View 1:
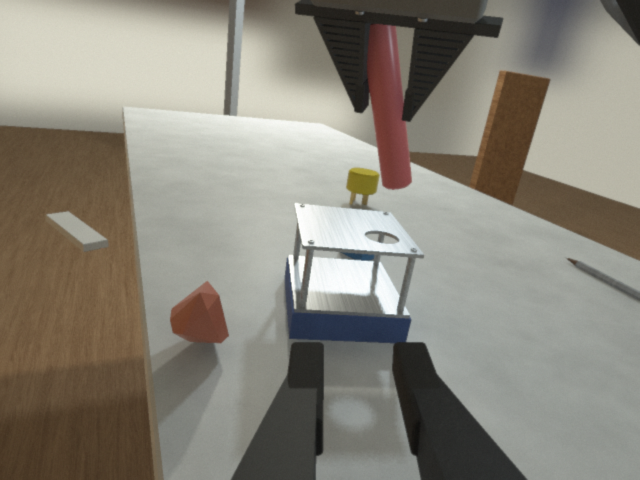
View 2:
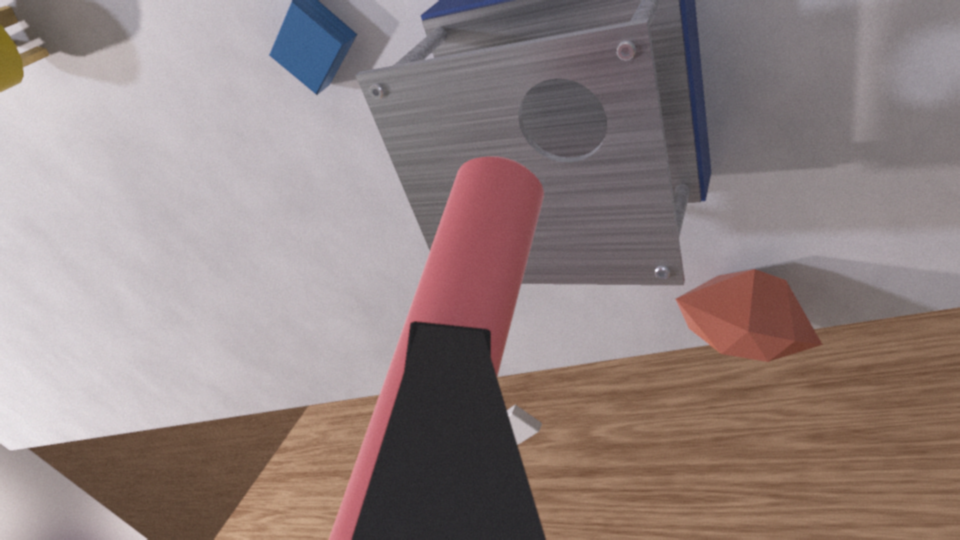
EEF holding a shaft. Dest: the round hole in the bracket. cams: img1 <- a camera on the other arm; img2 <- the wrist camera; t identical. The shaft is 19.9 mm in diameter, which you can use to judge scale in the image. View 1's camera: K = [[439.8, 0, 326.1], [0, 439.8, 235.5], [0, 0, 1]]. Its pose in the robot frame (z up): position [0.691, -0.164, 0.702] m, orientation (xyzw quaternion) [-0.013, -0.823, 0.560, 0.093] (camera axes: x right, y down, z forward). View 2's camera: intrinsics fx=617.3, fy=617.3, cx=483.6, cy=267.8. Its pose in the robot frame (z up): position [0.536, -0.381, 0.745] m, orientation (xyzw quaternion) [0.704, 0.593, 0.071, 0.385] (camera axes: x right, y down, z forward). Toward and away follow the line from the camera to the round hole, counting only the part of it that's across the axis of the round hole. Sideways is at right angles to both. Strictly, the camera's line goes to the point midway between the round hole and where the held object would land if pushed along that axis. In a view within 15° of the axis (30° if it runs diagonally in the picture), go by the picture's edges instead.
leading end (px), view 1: (397, 185)
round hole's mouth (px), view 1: (382, 237)
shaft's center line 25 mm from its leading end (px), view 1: (393, 148)
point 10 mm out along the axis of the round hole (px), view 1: (384, 223)
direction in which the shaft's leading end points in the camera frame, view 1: [0.18, 0.90, 0.39]
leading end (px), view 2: (502, 180)
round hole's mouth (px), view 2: (561, 122)
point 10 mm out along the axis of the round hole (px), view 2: (551, 140)
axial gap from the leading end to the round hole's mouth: 36.4 mm
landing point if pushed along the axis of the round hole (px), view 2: (548, 108)
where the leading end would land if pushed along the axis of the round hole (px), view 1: (387, 236)

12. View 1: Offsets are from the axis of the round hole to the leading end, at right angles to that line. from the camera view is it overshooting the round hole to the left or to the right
to the right

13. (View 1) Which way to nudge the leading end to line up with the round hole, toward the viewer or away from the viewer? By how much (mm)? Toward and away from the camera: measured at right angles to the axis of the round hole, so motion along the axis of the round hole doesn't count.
toward, 4.0 mm

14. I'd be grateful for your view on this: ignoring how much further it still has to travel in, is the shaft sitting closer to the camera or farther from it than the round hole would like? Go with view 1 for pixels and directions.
farther

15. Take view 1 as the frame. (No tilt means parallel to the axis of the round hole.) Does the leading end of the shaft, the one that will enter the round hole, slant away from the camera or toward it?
away

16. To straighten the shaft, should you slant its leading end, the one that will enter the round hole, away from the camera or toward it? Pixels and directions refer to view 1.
toward

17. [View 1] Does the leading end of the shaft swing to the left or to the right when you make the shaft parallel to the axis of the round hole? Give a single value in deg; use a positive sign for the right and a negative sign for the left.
-17.3

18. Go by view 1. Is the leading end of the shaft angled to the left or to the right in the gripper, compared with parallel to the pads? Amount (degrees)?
right, 16.2 deg

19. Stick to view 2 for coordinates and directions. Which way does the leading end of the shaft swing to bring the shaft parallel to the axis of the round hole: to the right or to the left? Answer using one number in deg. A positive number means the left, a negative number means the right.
-12.1

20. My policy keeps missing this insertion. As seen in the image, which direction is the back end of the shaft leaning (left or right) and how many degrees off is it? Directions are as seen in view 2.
Right, 12.1 degrees
